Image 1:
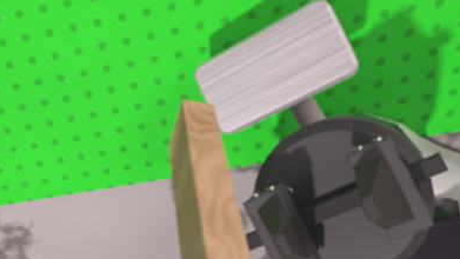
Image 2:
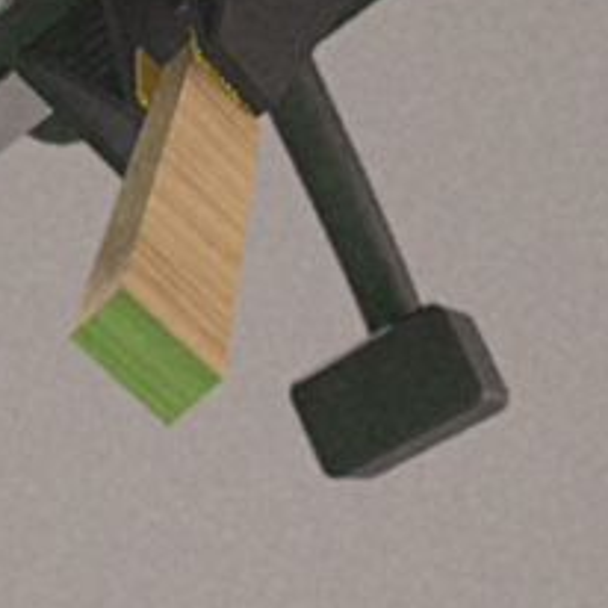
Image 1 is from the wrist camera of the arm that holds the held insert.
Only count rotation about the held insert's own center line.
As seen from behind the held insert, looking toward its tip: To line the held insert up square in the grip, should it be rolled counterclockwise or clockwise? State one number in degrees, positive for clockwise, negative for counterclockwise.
-7
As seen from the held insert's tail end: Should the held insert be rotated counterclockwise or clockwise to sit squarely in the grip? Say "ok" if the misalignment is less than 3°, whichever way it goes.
counterclockwise
